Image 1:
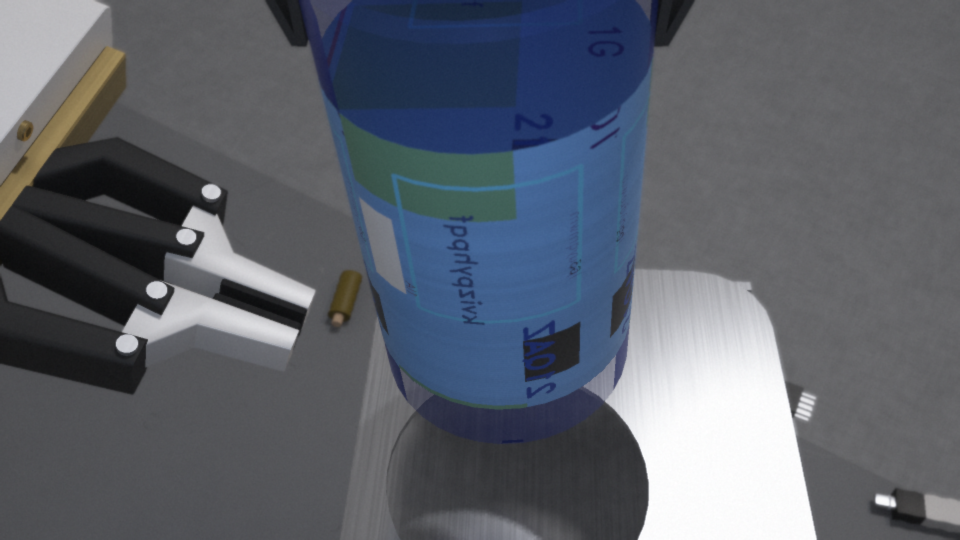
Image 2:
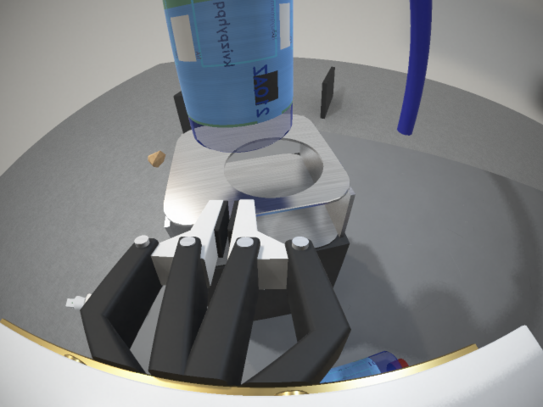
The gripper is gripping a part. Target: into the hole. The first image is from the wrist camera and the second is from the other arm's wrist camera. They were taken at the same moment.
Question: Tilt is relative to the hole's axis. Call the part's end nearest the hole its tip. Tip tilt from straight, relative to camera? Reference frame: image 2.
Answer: 4° away from the camera.
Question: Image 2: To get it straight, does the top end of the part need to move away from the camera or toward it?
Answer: Away
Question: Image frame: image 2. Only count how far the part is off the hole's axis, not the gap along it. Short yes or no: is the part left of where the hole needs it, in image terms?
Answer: Yes
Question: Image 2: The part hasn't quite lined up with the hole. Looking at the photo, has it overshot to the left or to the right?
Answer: It has overshot to the left.
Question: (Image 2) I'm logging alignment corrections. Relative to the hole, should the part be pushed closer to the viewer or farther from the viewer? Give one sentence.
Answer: It should be pushed farther from the viewer.
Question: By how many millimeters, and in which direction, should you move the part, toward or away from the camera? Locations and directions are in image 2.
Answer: 5.2 mm away from the camera
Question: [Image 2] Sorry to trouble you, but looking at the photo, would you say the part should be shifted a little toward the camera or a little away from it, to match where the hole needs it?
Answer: away
